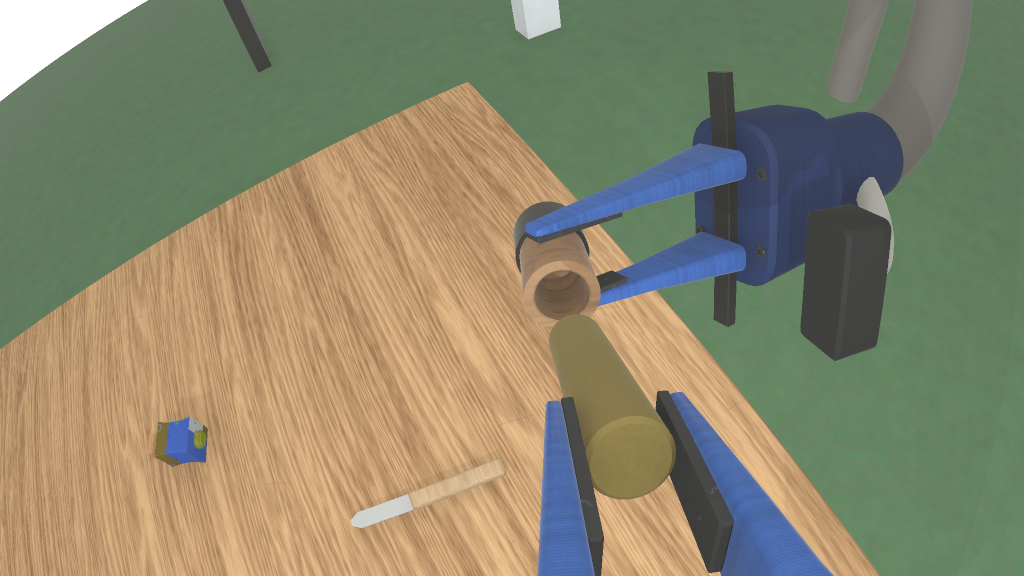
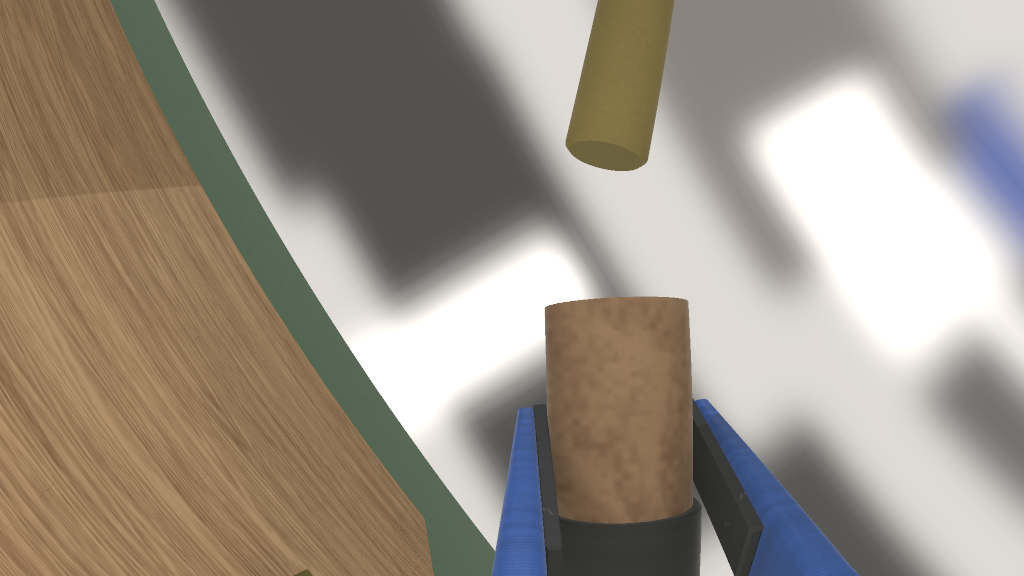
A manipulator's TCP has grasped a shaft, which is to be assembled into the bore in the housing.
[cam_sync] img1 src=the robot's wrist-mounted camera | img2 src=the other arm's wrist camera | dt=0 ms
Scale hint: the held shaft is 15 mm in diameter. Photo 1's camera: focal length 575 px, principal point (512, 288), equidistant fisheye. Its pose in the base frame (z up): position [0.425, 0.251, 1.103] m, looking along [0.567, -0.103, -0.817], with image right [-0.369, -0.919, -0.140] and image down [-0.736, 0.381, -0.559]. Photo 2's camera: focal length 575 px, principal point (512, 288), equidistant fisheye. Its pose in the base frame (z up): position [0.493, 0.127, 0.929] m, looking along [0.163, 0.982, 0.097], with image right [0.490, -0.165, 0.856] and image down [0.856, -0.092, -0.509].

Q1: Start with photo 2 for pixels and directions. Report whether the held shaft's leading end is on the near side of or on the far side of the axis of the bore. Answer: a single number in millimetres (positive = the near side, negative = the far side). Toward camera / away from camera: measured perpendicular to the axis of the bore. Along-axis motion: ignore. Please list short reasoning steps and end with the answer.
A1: Photo 2: tip at (605, 156), bore at (616, 305)
Photo 1: tip at (575, 339), bore at (562, 296)
Let g be the gap along the axis, d the offset away from photo 2's camera, and s the offset to the right in photo 2
s ≈ -0.4 mm
In photo 2 it looks 26.4 mm out along the axis: 0.99 g - 0.1 d = 26.4
In photo 1 it looks 0.9 mm across the axis (right is positive): -0.96 d + 0.28 s = 0.9
Solving: g = 26.6 mm, d = -1.1 mm
Answer: 1.1
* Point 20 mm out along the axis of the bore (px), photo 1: (569, 327)
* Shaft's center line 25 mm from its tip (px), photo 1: (588, 368)
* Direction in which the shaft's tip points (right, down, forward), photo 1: [-0.02, -0.18, 0.98]
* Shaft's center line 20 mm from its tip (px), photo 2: (624, 61)
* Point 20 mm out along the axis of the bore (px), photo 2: (610, 192)
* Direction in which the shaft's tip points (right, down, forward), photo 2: [-0.23, 0.97, -0.11]
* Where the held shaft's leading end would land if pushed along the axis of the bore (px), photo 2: (614, 305)
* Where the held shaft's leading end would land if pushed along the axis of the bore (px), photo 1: (565, 297)

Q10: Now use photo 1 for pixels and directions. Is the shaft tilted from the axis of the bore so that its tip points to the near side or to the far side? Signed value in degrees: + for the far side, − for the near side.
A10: 15

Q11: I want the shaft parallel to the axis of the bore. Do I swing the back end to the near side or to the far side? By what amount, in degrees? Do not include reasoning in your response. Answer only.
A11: 15° to the far side
